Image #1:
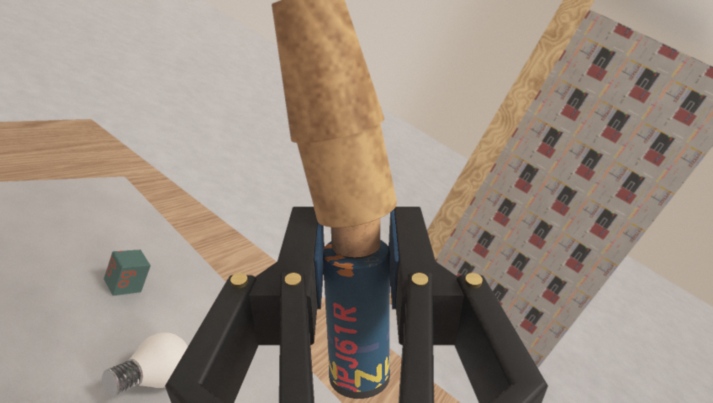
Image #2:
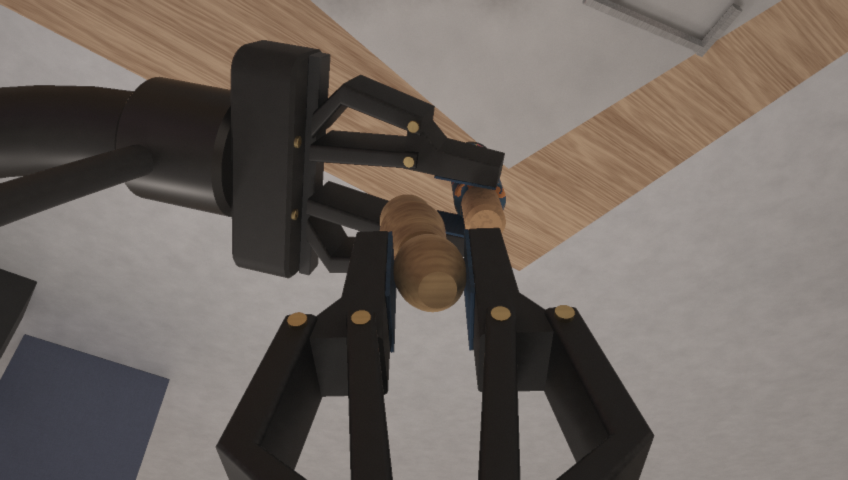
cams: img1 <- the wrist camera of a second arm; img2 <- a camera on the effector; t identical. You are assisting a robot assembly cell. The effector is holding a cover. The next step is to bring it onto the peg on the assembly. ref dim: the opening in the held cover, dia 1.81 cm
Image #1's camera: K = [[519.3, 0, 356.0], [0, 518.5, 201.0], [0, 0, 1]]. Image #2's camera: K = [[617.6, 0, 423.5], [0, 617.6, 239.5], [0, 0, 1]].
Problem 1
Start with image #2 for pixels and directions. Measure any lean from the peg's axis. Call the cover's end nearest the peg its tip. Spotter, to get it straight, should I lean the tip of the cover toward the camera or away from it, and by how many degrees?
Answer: Toward the camera, 10°
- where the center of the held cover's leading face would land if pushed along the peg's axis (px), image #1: [357, 221]
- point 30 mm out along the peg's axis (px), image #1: [351, 84]
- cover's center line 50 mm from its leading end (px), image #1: [310, 15]
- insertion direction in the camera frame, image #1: [0.02, 0.91, 0.41]
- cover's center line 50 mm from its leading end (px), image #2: [421, 252]
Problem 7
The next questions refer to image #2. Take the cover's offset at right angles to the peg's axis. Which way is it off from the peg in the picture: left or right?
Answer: Left
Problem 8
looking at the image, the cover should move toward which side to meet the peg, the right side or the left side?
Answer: the right side
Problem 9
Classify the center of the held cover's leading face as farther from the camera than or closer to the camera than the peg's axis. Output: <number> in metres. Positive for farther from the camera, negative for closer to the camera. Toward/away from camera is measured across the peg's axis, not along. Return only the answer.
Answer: -0.006
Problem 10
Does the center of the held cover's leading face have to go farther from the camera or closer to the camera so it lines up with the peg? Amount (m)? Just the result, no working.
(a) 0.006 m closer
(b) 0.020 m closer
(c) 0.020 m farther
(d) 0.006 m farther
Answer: d
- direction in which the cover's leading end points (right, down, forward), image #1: [0.22, 0.92, 0.32]
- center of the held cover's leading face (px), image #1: [357, 210]
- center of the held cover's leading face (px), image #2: [406, 220]
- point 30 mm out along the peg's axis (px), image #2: [493, 257]
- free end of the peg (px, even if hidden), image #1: [354, 177]
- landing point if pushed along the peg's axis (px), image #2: [407, 218]
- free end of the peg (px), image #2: [485, 224]
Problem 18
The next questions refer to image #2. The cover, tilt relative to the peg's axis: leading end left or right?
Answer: left
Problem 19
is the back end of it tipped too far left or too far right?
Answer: right
